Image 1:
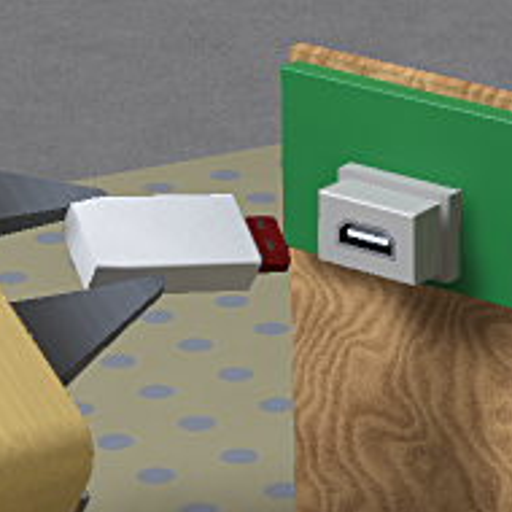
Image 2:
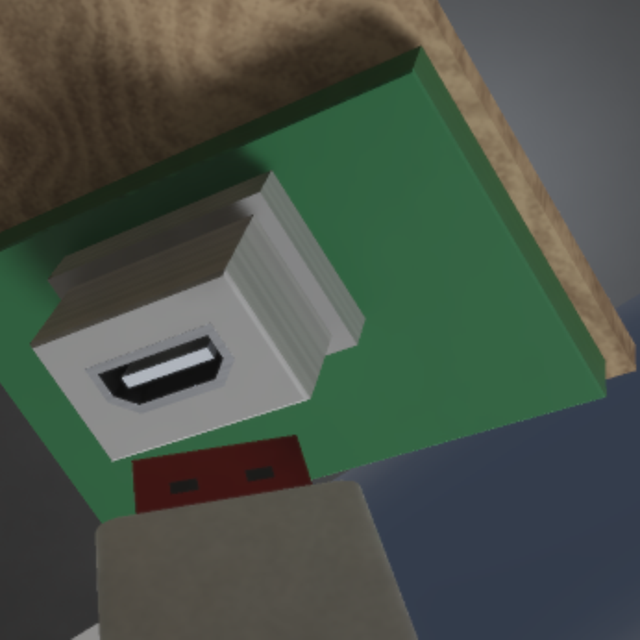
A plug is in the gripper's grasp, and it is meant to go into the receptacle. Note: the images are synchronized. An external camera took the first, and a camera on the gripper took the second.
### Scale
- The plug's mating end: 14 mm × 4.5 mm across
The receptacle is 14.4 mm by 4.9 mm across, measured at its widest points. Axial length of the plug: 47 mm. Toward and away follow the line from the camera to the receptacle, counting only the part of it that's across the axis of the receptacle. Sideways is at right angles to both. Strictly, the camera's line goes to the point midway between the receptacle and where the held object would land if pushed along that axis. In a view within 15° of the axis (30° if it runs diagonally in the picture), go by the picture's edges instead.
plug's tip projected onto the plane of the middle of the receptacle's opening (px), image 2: [265, 350]

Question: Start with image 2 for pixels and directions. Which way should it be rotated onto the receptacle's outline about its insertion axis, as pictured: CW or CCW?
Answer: CCW

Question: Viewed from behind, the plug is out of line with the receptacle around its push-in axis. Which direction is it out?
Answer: Clockwise

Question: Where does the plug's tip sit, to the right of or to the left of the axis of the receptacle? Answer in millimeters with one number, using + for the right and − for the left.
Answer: 8.1

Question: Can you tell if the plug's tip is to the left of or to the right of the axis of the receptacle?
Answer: right
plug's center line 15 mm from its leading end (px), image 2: [244, 609]

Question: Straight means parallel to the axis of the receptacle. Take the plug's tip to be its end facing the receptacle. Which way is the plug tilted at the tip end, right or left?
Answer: Left

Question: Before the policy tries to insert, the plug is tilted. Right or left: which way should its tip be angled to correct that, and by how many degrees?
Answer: Right, 22 degrees
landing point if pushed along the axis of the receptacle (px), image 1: [322, 221]

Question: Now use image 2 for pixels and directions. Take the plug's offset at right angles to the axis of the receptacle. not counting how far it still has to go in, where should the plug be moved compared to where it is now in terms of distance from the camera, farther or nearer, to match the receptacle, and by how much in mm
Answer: farther, 8.7 mm

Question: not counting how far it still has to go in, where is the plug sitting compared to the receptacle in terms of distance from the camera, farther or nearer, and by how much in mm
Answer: nearer, 8.7 mm
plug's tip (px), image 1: [279, 240]
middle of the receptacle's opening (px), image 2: [164, 373]
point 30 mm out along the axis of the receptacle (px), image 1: [280, 279]
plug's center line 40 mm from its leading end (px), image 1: [108, 246]
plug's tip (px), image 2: [215, 467]
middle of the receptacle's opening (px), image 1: [365, 238]

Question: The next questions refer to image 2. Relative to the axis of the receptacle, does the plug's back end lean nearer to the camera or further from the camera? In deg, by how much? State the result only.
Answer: nearer, 17°
